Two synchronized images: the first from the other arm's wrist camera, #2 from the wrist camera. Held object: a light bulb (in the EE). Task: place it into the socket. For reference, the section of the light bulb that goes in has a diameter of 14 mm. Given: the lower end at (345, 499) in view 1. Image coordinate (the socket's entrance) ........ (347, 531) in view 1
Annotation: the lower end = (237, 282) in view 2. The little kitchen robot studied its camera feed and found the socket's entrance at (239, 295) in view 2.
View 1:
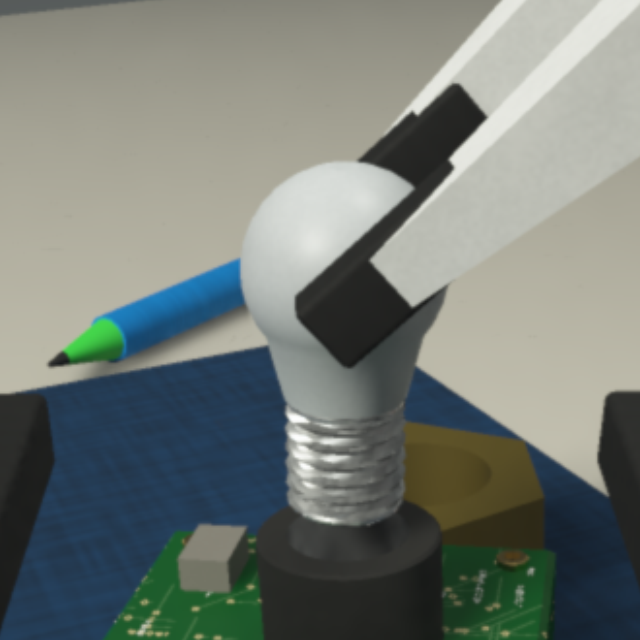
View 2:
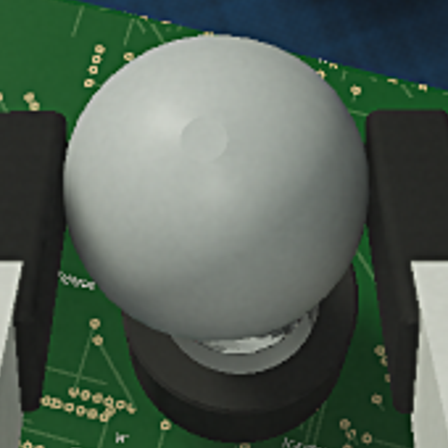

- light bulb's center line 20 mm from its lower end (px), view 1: (344, 342)
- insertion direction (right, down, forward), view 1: [0.07, 0.91, 0.41]
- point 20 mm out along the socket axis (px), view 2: (242, 229)
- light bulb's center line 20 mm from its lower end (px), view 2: (223, 221)
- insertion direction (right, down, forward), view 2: [0.04, 0.32, 0.95]
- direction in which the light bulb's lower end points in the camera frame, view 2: [0.11, 0.29, 0.95]
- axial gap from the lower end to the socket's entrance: 4.4 mm
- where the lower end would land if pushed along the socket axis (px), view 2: (237, 295)
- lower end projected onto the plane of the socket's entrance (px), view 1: (347, 532)
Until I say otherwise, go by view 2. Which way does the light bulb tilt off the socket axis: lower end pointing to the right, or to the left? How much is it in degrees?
4° right
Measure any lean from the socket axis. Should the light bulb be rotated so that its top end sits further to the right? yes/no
yes
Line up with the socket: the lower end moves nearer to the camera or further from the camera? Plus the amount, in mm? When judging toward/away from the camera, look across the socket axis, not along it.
0.0 mm
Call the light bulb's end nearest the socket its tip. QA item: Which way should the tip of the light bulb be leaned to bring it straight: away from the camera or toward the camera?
The tip should be leaned 2° toward the camera.
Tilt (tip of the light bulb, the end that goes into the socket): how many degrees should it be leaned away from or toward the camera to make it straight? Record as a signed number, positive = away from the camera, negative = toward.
-2°
